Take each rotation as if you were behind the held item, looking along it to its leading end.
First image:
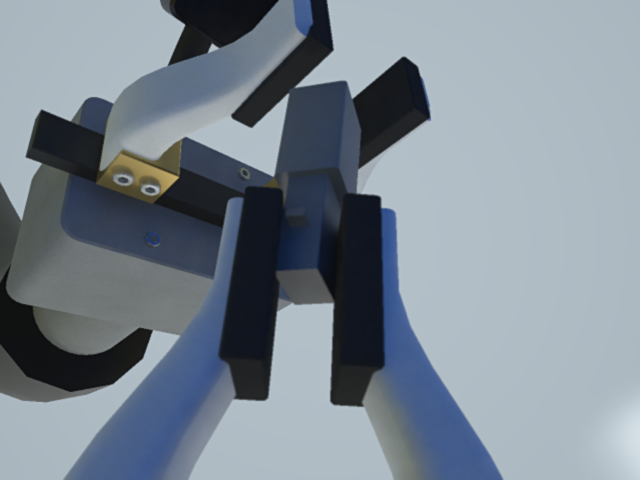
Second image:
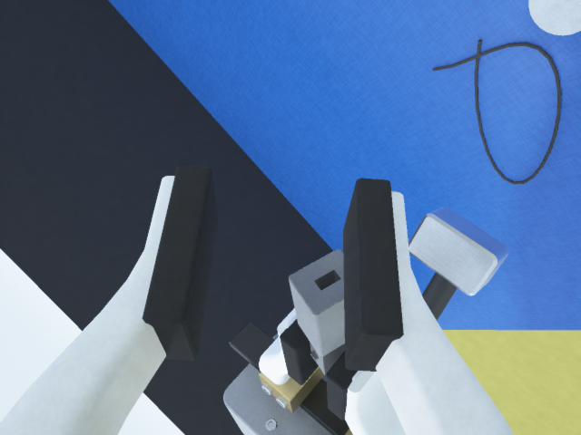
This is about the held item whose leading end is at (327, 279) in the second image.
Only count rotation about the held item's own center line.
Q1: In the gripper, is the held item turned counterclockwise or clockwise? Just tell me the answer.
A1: counterclockwise
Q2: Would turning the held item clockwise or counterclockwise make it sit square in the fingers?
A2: clockwise
